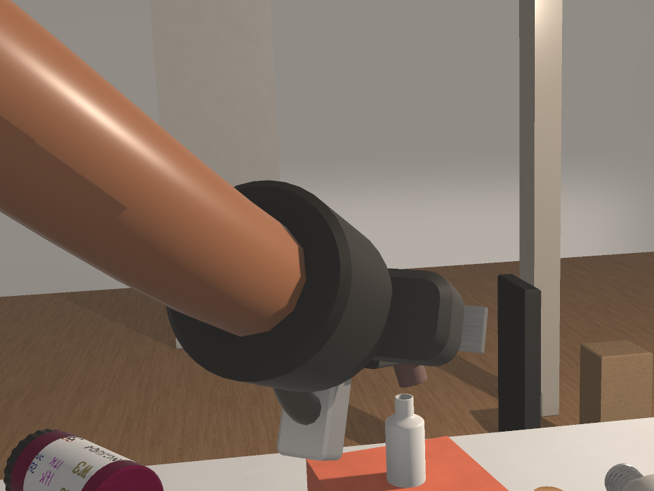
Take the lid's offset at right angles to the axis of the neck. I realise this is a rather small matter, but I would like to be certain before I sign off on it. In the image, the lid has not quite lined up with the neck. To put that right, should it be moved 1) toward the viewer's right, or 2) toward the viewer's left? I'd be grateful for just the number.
2
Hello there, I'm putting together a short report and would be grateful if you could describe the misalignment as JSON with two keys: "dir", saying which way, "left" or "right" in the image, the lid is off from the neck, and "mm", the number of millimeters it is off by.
{"dir": "right", "mm": 5.7}
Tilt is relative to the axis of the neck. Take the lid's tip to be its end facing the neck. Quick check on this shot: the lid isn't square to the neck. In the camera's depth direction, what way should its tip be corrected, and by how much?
Away from the camera, 7°
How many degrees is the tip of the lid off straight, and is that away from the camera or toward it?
7°, toward the camera
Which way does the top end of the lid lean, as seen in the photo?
Left
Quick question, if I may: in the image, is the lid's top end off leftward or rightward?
It is off 15° leftward.
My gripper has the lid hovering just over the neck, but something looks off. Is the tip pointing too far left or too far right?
Too far right.
